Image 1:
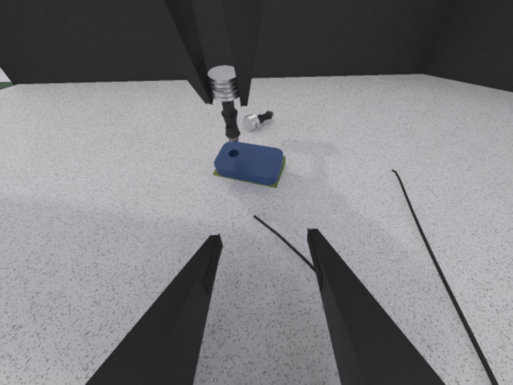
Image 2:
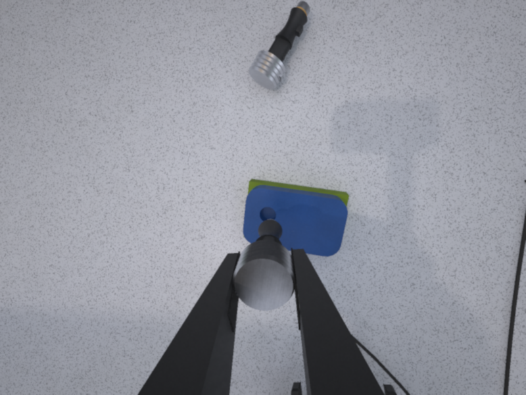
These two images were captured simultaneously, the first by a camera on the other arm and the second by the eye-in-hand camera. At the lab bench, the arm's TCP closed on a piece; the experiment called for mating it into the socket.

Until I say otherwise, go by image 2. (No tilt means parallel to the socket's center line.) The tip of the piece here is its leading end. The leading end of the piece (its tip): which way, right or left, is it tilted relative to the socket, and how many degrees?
Left, 3°
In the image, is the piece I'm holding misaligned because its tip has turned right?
No
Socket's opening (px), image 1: [233, 153]
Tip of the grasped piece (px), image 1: [233, 139]
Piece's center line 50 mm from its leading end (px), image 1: [226, 94]
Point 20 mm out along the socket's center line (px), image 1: [230, 140]
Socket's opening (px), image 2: [267, 214]
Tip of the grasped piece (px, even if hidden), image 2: [270, 226]
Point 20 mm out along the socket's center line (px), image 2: [264, 224]
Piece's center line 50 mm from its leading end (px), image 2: [266, 264]
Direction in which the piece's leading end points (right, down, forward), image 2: [0.08, -0.24, 0.97]
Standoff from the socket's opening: 21.5 mm
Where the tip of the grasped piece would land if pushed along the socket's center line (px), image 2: [273, 216]
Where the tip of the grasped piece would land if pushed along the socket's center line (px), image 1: [237, 154]
